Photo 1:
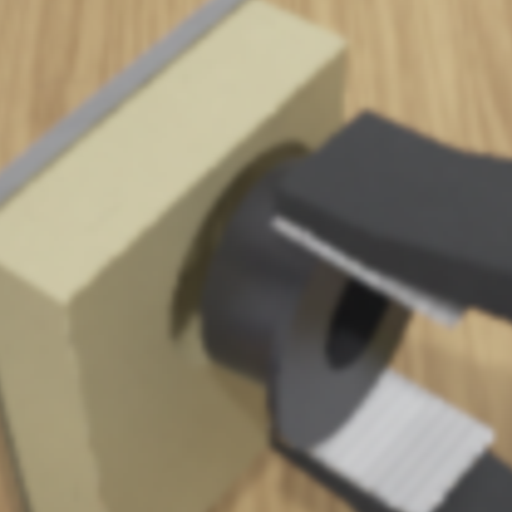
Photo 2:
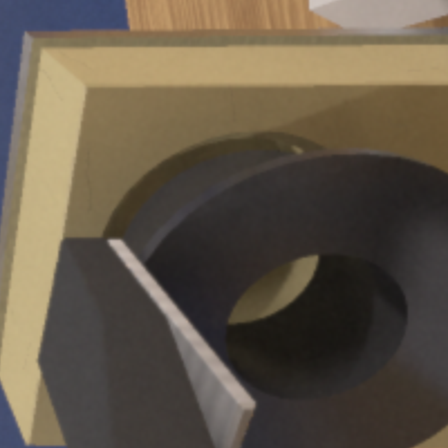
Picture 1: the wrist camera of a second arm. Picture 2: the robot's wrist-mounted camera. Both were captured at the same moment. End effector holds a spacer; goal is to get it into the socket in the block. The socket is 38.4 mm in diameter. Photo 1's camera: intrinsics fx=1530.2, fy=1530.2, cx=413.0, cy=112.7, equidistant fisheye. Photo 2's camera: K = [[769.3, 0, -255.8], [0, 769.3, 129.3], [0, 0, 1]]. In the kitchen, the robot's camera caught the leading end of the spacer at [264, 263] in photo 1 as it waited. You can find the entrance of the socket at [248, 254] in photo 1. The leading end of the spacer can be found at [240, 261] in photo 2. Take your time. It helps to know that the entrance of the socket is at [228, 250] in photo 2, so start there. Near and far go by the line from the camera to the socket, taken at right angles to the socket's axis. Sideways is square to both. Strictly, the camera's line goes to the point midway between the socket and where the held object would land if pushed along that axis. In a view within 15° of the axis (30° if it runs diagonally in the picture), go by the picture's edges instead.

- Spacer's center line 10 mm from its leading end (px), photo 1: [315, 285]
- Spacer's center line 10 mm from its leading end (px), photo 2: [276, 294]
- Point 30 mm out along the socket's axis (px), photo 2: [358, 372]
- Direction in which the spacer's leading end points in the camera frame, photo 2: [0.08, -0.33, 0.94]
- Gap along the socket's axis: 3.4 mm
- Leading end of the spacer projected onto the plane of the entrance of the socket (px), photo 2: [229, 249]
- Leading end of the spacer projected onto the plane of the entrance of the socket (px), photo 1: [248, 254]
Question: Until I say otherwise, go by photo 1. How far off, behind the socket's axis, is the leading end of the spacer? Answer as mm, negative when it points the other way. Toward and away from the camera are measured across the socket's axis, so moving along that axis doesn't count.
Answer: 0.0
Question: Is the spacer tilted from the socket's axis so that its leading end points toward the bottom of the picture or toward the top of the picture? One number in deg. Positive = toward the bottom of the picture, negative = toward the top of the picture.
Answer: 4
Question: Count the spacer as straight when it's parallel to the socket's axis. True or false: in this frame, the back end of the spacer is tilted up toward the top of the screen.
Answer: True
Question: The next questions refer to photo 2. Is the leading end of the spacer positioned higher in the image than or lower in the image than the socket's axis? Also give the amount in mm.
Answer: 0.0 mm
